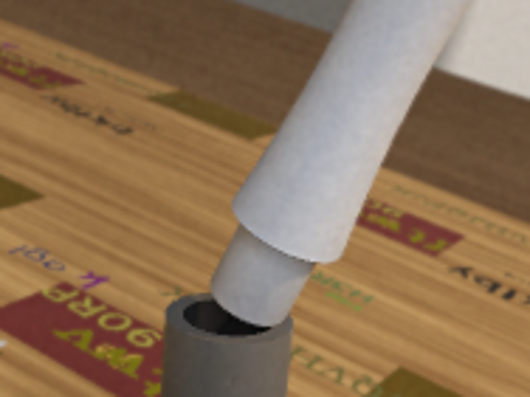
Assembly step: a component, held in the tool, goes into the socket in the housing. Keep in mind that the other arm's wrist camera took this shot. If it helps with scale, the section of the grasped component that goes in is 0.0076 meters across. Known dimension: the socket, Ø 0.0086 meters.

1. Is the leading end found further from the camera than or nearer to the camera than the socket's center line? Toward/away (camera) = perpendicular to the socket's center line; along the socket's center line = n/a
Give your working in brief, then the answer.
Leading end at (246,300), socket at (228,316)
Gap along the axis ≈ 2.6 mm
Pushed straight in, it lands at (244,327)
Its miss has a component of 8.9 px nearer to the camera
Scale that way ≈ 4.31 px/mm
Offset = 8.9 / 4.31 = 2.1 mm
Answer: nearer

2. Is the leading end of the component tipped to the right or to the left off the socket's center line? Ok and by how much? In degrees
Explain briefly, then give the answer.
Leading end at (246,300)
20 mm back along its center line: (348,112)
If it were straight, that would be at (263,84)
The difference has a component of 85.6 px to the right
At about 12.14 px/mm, that's 85.6 / 12.14 = 7.1 mm
Its tail end leans asin(7.1 / 20) = 21° that way, so its leading end points to the left
Answer: left, 21 degrees

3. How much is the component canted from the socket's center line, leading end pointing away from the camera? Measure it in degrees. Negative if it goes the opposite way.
7
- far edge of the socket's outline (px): (230,299)
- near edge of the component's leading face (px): (243,321)
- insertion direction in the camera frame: [-0.02, 0.95, 0.31]
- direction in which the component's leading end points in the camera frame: [-0.35, 0.82, 0.45]
